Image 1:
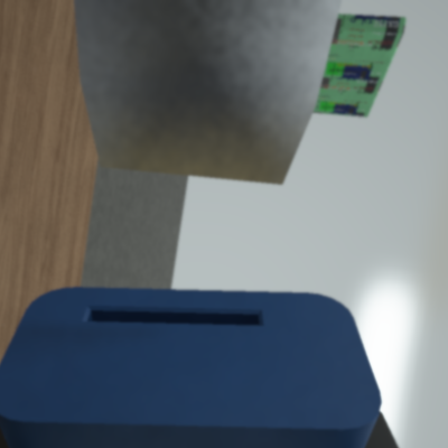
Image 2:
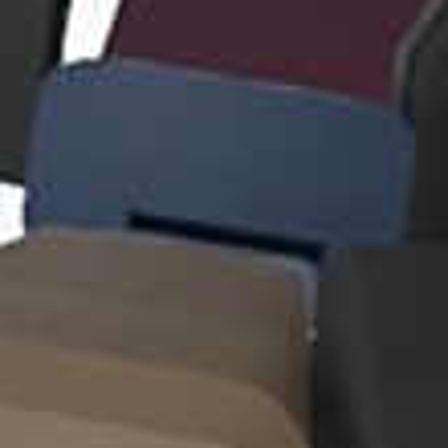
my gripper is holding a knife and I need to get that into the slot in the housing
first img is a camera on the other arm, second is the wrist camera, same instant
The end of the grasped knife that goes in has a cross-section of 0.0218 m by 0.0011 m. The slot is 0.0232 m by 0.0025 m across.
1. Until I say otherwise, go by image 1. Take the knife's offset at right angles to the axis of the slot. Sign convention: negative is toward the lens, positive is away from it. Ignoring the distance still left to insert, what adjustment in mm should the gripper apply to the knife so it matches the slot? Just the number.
1.1
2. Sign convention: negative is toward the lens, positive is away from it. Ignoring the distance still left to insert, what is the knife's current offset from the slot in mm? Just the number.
-1.1
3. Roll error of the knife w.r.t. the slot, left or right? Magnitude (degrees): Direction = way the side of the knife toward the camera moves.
0.2 deg right
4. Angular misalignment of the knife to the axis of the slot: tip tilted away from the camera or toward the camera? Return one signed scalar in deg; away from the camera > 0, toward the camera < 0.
2.0
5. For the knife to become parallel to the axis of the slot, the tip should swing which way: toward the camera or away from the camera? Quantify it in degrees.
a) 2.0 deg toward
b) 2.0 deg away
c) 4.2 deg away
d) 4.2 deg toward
a
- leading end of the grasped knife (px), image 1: (192,174)
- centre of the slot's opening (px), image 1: (173,315)
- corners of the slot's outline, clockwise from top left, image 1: (90,307), (258,311), (260,323), (86,319)
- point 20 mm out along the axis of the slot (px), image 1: (169,169)
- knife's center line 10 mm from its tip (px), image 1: (201,68)
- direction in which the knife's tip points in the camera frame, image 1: [-0.10, 0.72, 0.69]
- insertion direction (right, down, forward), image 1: [-0.02, 0.75, 0.66]
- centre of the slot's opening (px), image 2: (226,239)
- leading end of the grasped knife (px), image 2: (209,246)
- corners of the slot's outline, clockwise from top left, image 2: (130,212), (326,244), (323,266), (127,233)
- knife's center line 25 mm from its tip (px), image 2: (192,266)
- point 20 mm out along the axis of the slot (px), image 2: (231,260)
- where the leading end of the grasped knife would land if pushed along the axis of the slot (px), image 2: (207,227)
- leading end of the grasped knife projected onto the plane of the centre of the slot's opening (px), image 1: (191,320)
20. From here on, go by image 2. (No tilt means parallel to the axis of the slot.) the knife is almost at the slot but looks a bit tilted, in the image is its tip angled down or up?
its tip is angled down.
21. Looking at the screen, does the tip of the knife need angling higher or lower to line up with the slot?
Higher
